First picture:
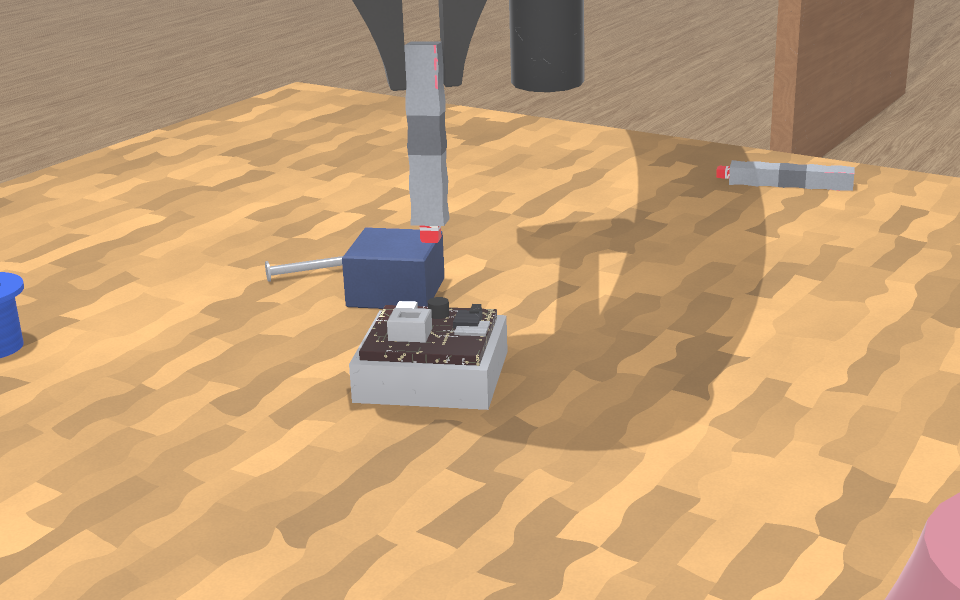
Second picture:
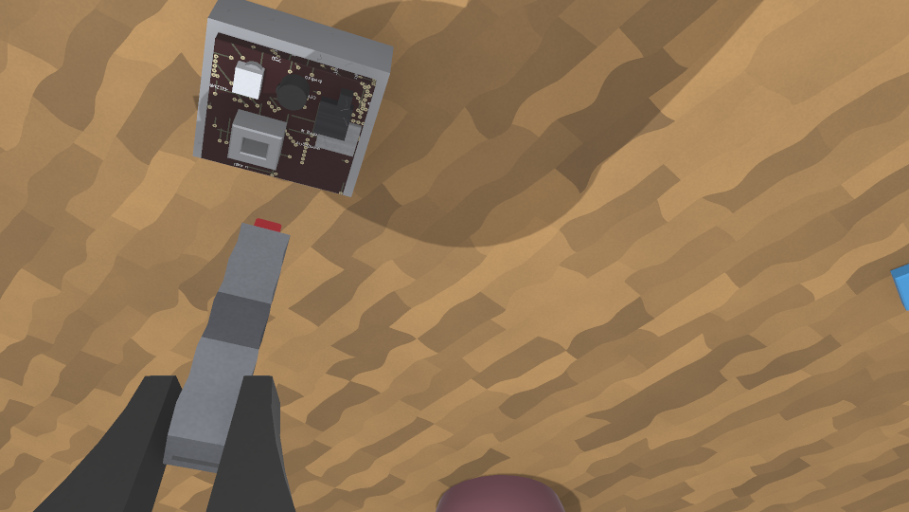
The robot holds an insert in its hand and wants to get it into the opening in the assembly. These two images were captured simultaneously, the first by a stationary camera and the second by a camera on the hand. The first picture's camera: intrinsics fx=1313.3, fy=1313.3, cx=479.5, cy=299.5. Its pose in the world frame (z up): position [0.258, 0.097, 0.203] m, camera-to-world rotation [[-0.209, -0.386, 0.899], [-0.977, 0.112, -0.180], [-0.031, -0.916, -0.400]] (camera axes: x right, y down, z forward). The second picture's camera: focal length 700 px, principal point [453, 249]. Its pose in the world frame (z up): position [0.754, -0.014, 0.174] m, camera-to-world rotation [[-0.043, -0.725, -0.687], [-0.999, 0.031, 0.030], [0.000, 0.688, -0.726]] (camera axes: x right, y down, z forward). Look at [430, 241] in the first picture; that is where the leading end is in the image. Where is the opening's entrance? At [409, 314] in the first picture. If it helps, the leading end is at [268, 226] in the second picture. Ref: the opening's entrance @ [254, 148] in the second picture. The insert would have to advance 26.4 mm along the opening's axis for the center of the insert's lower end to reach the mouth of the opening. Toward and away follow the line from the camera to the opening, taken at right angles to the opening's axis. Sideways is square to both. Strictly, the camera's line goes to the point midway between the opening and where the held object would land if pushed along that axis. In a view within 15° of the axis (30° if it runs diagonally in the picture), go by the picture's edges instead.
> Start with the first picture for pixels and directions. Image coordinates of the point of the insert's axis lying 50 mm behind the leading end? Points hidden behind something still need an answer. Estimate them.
[424, 85]
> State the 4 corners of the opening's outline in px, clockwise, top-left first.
[401, 311], [420, 311], [417, 317], [398, 317]
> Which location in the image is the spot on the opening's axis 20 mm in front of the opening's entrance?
[405, 258]
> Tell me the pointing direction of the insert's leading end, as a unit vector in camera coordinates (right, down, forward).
[0.03, 0.95, 0.32]
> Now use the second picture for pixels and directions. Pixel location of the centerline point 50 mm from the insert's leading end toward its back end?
[215, 393]
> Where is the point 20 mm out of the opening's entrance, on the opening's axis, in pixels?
[236, 197]
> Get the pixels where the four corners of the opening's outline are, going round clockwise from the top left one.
[242, 138], [268, 144], [265, 159], [240, 152]
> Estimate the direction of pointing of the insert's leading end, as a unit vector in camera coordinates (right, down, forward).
[-0.02, -0.62, 0.78]
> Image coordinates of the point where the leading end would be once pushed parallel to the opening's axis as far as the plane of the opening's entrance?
[287, 159]
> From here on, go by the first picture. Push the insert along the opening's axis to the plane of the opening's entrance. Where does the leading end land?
[434, 316]
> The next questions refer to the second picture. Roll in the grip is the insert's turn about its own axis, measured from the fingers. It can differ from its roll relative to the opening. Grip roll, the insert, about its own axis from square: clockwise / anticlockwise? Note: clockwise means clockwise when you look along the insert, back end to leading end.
Clockwise
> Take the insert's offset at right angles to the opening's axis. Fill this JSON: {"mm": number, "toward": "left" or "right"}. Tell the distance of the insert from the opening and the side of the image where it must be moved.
{"mm": 8.7, "toward": "left"}
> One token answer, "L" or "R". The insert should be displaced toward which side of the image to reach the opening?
L
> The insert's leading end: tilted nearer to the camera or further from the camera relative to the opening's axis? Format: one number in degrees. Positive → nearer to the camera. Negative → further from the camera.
-5
